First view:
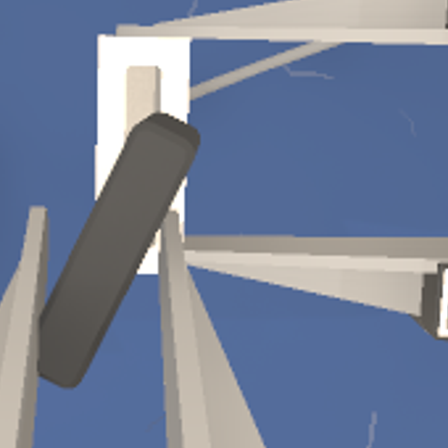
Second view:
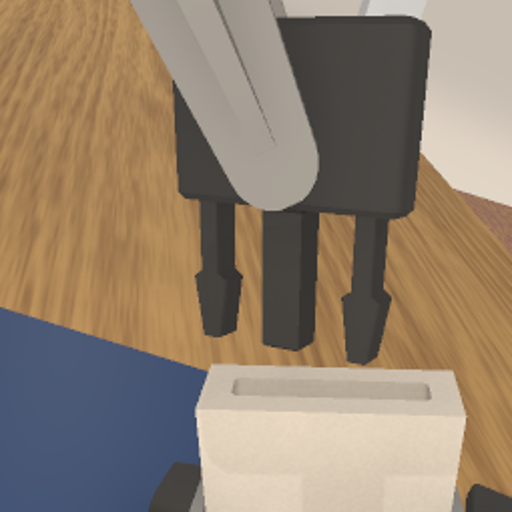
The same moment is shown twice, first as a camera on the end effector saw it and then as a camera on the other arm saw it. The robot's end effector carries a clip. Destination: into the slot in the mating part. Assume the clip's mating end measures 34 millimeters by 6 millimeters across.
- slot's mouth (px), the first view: (141, 158)
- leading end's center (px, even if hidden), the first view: (139, 205)
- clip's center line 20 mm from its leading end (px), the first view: (127, 225)
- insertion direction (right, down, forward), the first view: [-0.03, -0.19, 0.98]
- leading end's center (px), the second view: (288, 345)
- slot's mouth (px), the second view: (331, 388)
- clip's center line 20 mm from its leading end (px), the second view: (291, 219)
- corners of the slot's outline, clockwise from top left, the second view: (235, 377), (428, 382), (432, 400), (230, 395)
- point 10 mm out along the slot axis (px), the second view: (332, 335)
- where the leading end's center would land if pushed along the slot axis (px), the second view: (288, 386)
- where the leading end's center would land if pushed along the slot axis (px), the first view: (138, 197)
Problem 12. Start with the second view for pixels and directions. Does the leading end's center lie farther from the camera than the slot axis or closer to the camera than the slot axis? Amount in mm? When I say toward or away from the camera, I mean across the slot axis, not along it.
0.6 mm farther
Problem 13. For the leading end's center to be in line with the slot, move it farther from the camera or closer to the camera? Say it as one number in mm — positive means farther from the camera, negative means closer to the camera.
-0.6
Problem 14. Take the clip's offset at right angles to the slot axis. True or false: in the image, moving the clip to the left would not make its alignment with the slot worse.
False
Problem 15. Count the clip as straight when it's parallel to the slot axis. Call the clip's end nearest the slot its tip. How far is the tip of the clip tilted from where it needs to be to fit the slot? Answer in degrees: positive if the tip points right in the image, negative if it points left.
-1.5°
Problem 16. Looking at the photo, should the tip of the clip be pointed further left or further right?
It should be pointed further right.
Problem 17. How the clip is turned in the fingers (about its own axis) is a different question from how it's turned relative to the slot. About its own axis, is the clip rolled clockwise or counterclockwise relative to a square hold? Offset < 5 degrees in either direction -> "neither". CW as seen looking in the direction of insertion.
clockwise
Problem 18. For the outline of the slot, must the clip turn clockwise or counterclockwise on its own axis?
counterclockwise
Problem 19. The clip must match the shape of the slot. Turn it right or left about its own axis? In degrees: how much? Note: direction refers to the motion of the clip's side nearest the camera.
24.7 degrees right
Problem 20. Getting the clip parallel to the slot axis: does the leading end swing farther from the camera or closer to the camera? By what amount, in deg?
7.8 degrees farther
